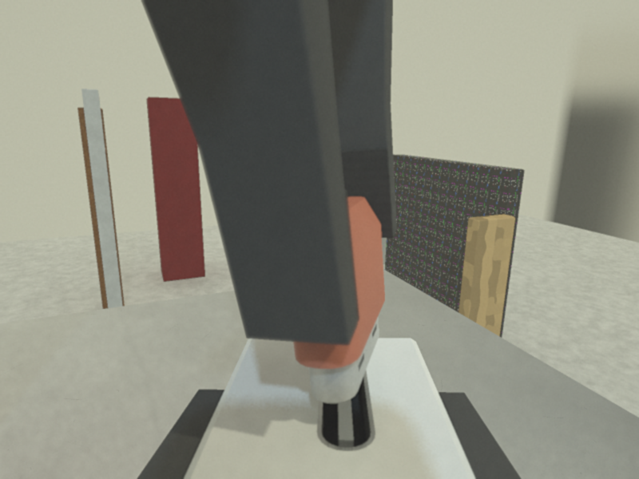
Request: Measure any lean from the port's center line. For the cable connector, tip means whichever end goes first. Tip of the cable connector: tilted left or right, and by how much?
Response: Right by 5.2°

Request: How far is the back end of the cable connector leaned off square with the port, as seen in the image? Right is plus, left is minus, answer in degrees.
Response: -5.2°

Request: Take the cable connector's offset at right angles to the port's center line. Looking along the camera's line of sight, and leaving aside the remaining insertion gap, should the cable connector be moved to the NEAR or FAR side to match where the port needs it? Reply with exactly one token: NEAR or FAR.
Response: NEAR

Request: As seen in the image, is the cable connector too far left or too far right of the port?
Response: Too far right

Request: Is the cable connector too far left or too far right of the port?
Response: right

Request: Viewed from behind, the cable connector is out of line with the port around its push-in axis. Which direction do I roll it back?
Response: Counterclockwise
